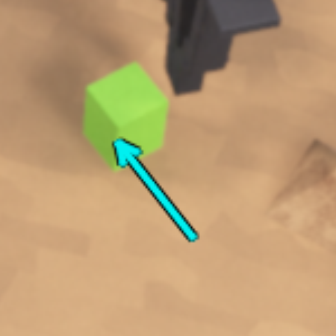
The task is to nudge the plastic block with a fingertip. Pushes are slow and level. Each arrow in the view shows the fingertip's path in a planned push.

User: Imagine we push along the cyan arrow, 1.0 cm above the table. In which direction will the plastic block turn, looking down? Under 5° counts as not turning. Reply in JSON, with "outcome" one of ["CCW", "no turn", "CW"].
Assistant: {"outcome": "CW"}
